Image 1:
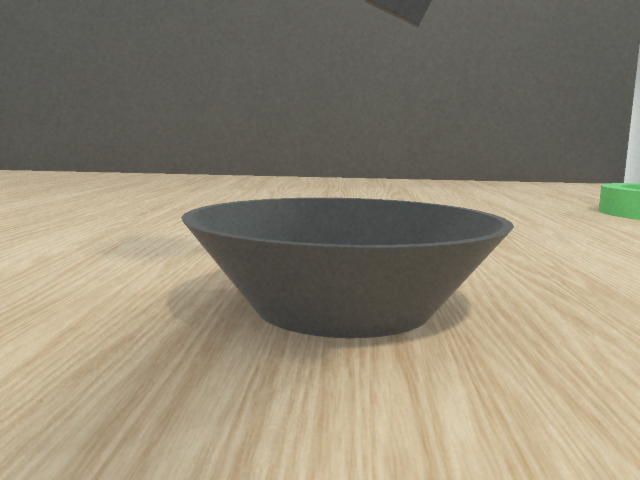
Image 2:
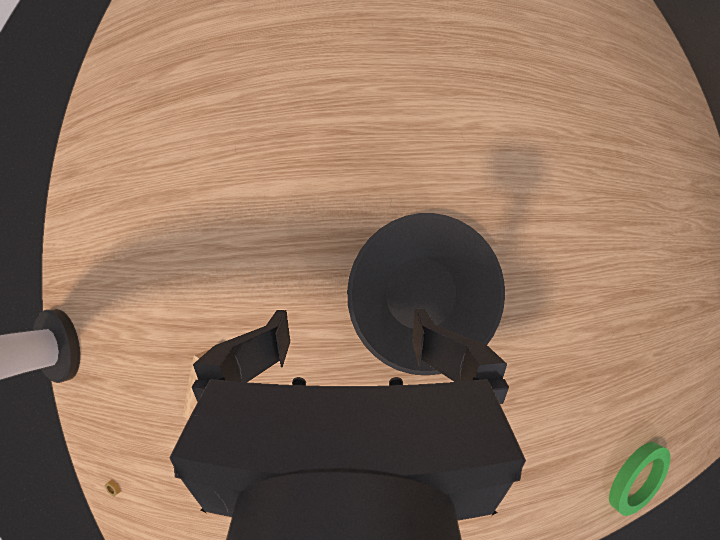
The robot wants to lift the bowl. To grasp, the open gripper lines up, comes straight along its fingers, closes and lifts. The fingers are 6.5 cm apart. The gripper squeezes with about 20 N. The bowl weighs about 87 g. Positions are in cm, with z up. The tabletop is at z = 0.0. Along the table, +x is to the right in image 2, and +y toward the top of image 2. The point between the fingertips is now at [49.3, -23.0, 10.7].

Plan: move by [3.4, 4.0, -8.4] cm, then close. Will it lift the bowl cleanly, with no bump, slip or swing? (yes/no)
no

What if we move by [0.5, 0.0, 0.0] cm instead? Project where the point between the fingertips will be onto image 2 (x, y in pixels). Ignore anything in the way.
[360, 326]

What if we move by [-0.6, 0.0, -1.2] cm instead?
[339, 324]

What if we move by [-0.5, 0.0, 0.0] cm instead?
[340, 326]

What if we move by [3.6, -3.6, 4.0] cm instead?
[435, 420]
